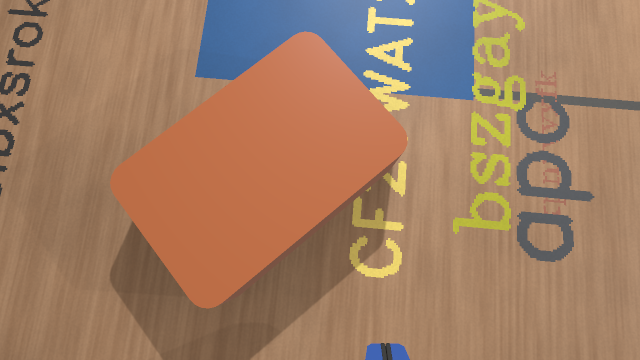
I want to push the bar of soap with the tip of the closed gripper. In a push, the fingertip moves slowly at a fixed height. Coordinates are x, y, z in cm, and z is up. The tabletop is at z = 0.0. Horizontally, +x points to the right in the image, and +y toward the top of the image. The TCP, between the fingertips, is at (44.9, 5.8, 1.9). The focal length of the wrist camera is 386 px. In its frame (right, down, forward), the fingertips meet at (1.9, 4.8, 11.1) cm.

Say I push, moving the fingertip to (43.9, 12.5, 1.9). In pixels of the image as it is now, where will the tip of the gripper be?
(348, 126)

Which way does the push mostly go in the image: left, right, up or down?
up

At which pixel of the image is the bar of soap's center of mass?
(265, 168)

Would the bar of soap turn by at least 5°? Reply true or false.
true
